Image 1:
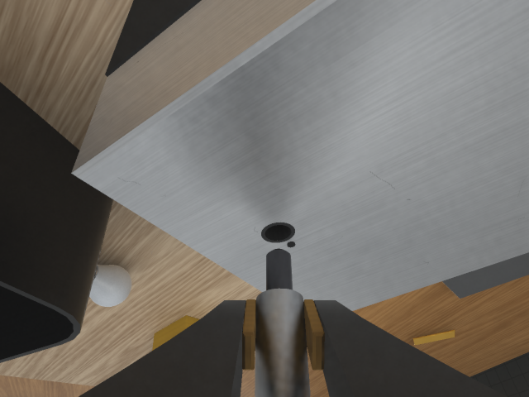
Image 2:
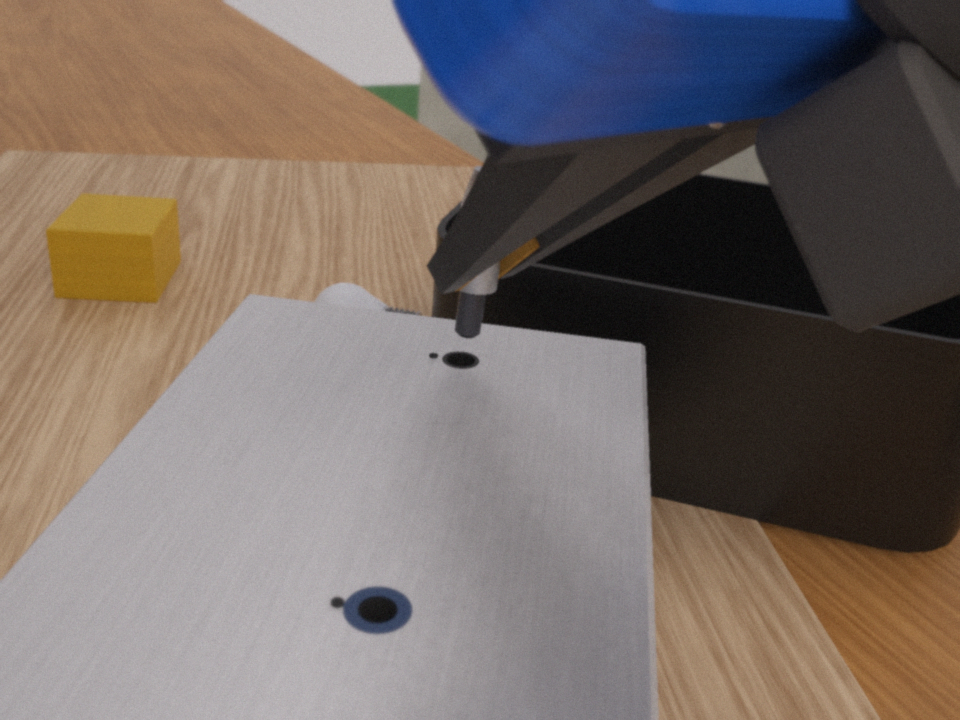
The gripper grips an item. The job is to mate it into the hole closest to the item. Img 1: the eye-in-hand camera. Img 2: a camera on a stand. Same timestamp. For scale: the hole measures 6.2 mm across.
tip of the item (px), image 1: (278, 253)
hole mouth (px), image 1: (278, 232)
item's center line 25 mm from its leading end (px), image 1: (281, 373)
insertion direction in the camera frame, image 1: [-0.08, -0.75, 0.66]
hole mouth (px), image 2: (460, 360)
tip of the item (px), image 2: (466, 334)
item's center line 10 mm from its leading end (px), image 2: (473, 290)
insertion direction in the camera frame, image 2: [-0.08, 0.88, 0.46]
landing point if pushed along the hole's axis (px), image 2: (464, 360)
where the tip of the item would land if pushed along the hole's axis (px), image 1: (275, 231)
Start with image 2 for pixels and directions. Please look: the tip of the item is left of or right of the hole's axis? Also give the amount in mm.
right, 0.9 mm
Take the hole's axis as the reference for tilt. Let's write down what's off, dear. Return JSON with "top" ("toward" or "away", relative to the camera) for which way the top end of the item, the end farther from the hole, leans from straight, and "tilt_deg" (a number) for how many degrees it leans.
{"top": "away", "tilt_deg": 3.2}
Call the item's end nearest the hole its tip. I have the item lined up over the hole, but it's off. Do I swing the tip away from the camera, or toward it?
Away from the camera.
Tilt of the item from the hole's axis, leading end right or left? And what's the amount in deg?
left, 3.2°
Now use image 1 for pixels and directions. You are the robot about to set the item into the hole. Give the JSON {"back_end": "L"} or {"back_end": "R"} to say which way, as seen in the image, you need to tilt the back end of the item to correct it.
{"back_end": "R"}
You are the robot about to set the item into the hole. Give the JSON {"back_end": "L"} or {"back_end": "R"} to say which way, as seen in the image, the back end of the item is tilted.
{"back_end": "L"}
